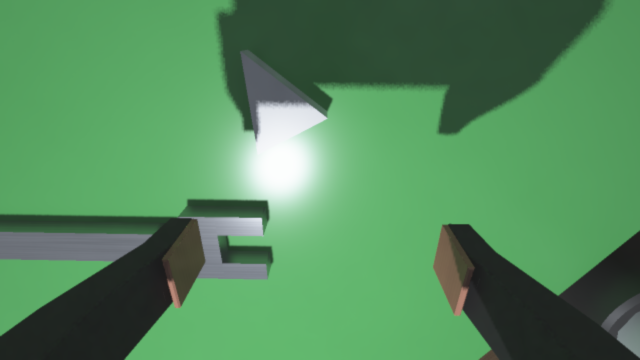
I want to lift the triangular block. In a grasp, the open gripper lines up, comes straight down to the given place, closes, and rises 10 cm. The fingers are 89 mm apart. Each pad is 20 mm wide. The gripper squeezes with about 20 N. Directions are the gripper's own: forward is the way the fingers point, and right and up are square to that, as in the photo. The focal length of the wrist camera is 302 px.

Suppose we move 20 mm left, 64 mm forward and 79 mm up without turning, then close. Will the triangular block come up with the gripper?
No

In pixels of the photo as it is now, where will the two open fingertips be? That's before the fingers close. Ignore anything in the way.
(185, 15) and (378, 17)

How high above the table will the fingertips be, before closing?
8 mm
